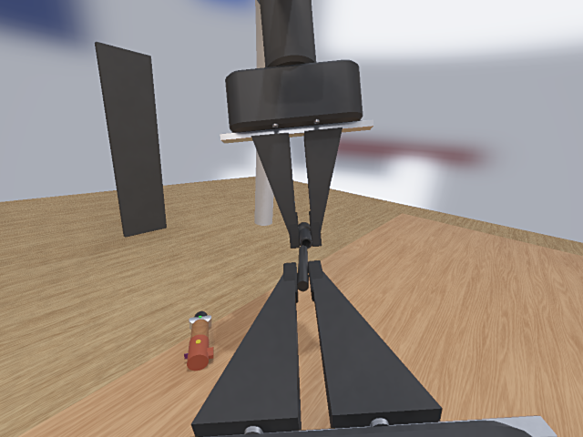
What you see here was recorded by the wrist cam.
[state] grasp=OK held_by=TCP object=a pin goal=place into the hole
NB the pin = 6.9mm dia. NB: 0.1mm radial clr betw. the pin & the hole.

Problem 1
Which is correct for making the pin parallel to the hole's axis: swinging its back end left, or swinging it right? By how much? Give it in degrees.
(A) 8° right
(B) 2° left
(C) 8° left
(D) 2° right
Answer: D

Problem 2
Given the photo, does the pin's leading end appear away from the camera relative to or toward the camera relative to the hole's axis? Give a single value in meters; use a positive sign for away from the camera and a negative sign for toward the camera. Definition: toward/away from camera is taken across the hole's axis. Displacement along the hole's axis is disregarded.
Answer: +0.0022

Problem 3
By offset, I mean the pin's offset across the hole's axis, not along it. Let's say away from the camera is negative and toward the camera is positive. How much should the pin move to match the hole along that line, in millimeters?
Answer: +2.2 mm

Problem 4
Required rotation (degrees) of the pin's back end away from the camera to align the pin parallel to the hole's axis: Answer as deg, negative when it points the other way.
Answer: 0
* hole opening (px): (306, 243)
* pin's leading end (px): (303, 249)
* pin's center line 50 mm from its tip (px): (303, 281)
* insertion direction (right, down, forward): [0.00, -0.26, 0.97]
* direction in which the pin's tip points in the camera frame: [0.05, -0.26, 0.96]
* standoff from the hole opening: 0.0066 m
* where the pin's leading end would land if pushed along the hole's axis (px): (302, 246)
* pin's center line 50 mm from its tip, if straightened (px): (306, 281)
